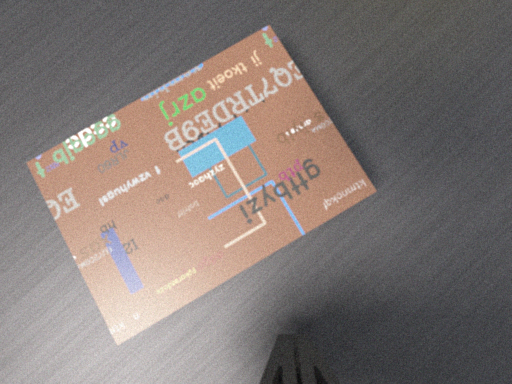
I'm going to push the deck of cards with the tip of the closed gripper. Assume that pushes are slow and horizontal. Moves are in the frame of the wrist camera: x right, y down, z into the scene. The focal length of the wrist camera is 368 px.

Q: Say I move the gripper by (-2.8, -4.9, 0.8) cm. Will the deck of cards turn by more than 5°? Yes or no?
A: No
